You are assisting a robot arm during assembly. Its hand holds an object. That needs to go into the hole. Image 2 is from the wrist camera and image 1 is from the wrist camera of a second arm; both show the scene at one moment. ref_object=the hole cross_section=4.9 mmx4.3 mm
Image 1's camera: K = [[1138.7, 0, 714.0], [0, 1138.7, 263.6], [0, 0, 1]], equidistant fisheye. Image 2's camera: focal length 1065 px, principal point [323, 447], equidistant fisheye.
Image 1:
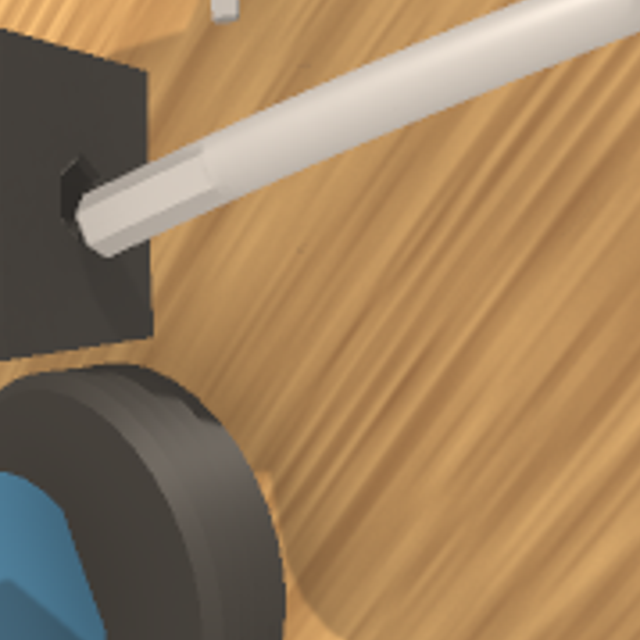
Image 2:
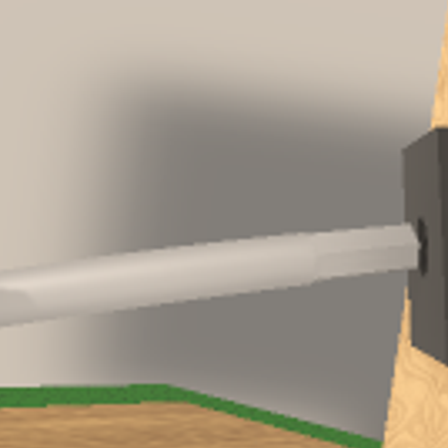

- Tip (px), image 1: [91, 228]
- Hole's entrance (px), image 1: [81, 198]
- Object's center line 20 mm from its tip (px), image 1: [359, 106]
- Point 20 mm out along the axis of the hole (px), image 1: [360, 179]
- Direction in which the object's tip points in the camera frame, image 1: [-0.93, 0.37, -0.04]
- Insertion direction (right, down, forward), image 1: [-1.00, 0.04, 0.02]
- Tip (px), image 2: [410, 247]
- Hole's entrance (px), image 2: [422, 247]
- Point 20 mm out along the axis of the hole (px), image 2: [190, 259]
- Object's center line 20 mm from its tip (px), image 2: [192, 272]
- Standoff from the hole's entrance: 0.7 mm
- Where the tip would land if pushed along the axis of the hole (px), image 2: [419, 246]
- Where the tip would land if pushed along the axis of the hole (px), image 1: [82, 228]
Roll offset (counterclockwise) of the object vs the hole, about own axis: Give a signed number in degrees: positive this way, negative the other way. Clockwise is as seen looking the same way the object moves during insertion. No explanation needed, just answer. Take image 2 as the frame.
+8
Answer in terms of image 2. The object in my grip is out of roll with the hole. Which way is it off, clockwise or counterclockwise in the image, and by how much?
Counterclockwise, by 8°.
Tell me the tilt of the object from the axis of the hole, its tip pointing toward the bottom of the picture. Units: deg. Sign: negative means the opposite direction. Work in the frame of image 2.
-3
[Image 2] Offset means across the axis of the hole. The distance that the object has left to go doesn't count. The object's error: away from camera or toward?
Away from the camera.
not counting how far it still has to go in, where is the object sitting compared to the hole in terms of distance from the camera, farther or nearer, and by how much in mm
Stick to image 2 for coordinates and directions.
farther, 2.0 mm
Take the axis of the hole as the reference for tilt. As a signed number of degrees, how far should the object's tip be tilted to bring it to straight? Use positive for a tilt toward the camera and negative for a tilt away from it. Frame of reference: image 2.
+19°
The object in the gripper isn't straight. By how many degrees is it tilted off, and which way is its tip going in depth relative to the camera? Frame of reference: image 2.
19°, tip away from the camera
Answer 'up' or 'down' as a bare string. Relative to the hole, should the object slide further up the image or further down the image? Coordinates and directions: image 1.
up
